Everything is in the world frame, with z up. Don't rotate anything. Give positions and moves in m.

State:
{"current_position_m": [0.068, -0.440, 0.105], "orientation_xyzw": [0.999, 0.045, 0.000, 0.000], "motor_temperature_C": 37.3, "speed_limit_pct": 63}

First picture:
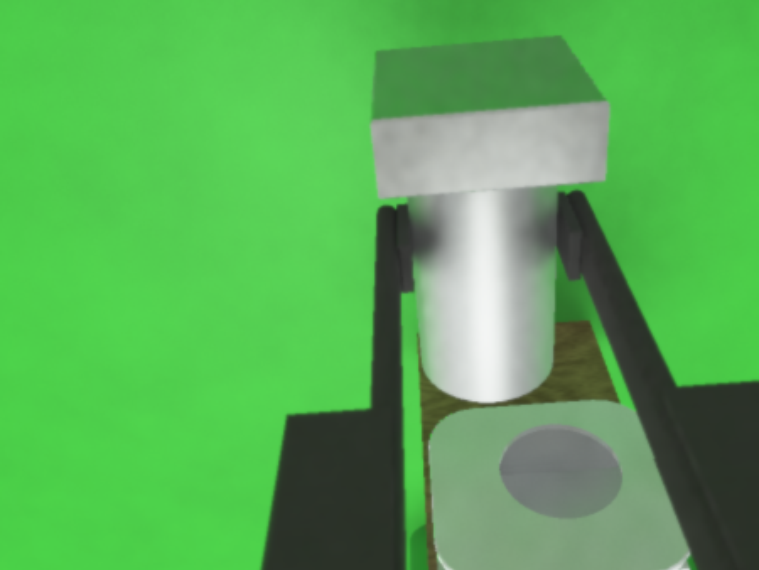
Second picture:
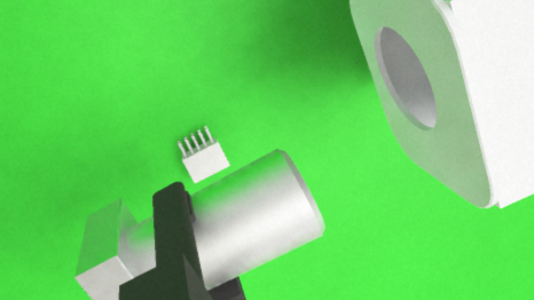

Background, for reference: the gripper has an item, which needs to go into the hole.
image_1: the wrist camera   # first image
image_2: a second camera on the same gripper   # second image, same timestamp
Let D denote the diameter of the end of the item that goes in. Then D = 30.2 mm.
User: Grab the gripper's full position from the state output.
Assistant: [0.068, -0.440, 0.105]
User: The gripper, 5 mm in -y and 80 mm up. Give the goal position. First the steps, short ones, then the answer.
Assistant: Now at [0.068, -0.440, 0.105]
Move by [0.000, -0.005, 0.080]
x: 0.068 + 0.000 = 0.068
y: -0.440 - 0.005 = -0.445
z: 0.105 + 0.080 = 0.185
=> [0.068, -0.445, 0.185]
